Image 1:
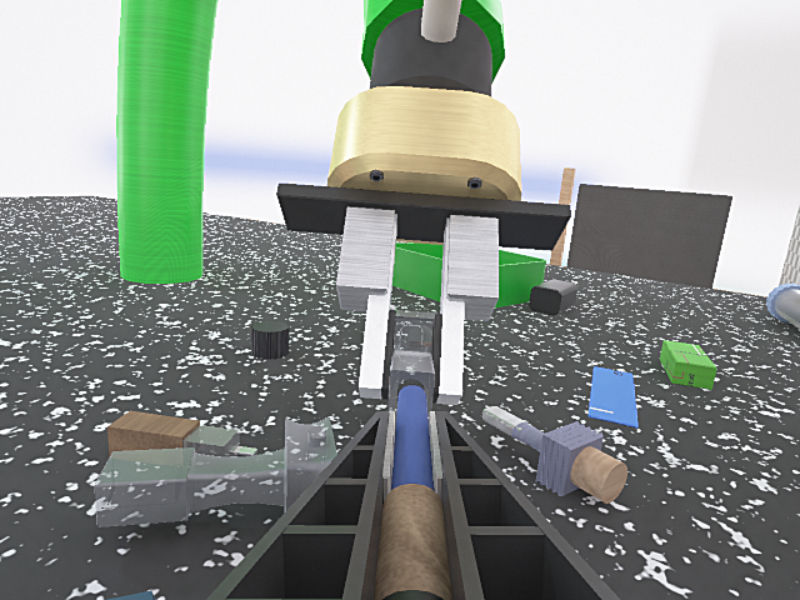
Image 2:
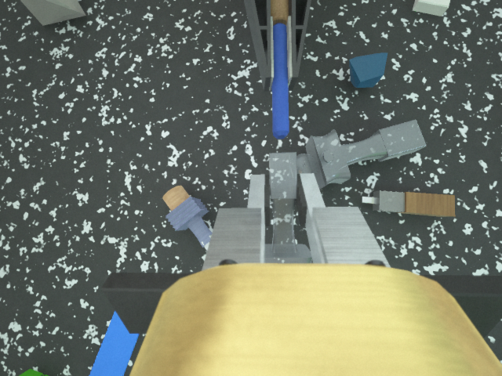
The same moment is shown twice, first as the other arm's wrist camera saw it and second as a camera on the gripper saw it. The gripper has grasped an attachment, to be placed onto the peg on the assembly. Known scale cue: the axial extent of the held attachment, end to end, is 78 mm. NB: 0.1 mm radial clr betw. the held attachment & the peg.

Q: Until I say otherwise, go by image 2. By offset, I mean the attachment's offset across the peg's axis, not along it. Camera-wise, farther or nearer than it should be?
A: Farther

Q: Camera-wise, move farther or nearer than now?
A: Nearer
